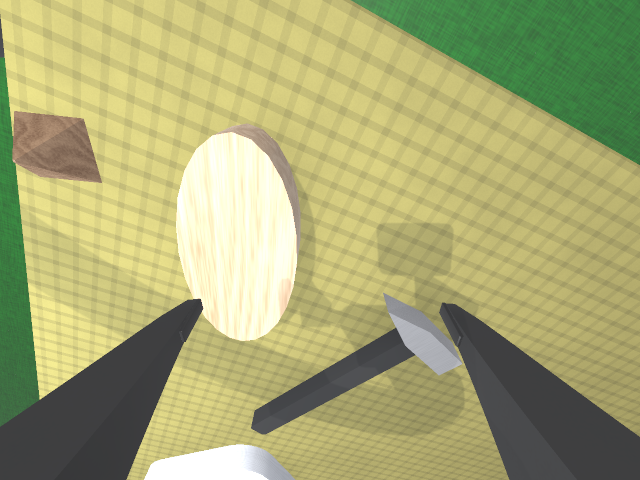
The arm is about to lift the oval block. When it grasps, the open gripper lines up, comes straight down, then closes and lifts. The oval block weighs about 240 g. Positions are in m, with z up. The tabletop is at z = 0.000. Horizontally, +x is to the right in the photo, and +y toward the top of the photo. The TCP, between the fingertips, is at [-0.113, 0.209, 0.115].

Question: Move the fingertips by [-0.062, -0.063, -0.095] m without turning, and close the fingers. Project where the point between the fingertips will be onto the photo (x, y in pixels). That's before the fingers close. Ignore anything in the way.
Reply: [246, 281]

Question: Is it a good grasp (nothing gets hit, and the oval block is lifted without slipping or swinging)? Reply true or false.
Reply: true

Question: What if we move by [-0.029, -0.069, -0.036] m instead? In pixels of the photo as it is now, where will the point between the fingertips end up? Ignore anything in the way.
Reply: [275, 347]
